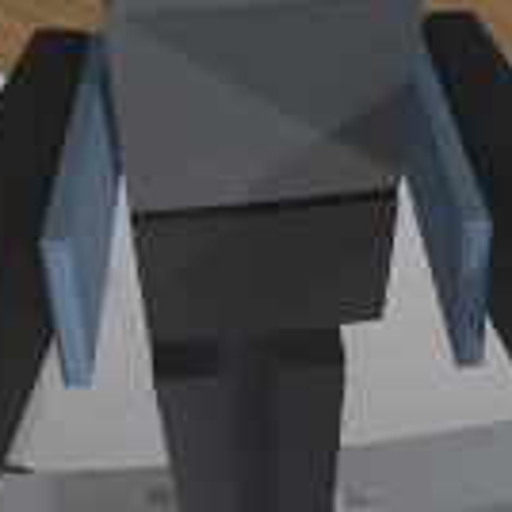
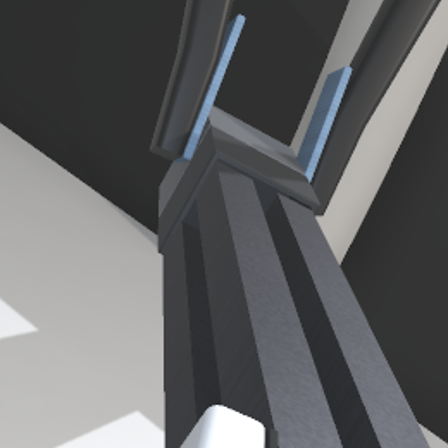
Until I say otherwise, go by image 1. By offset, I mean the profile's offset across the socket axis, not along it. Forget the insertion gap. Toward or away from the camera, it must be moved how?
Away from the camera
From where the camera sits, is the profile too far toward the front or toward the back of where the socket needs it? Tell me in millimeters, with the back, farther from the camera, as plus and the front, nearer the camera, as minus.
-1.4 mm
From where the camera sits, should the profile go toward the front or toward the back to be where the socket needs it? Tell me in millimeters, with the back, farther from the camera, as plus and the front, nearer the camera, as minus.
+1.4 mm
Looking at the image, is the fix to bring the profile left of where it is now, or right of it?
The fix is to bring it right.
